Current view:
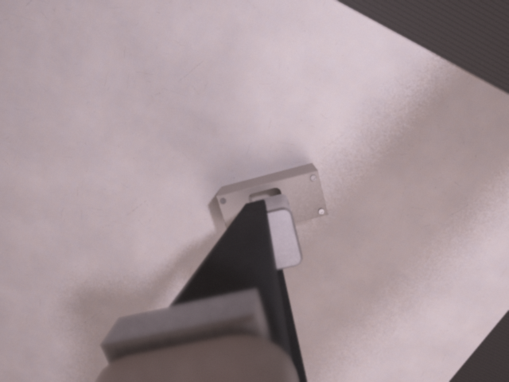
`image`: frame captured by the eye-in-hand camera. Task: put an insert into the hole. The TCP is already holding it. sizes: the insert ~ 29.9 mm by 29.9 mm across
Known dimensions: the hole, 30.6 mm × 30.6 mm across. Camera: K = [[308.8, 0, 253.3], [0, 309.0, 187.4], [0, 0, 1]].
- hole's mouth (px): (267, 206)
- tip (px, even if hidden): (273, 214)
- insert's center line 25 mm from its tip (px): (272, 218)
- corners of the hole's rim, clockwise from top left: (247, 194), (279, 186), (287, 217), (256, 224)
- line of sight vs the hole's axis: 18 degrees
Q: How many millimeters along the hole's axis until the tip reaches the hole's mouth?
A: Hard to tell at this size: probably 3 to 32 mm. A closer look would settle it.
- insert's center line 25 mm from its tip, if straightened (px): (273, 225)
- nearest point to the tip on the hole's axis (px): (267, 215)
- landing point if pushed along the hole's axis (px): (272, 204)
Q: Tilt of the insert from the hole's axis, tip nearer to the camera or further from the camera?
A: further
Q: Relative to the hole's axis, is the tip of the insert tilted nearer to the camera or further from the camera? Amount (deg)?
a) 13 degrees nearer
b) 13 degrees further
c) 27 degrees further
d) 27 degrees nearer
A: b
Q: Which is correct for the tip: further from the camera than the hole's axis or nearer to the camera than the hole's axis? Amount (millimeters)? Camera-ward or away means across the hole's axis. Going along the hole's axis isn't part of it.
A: 1.0 mm nearer
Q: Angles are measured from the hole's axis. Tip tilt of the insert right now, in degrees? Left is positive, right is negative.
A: -2°
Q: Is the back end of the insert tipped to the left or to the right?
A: left
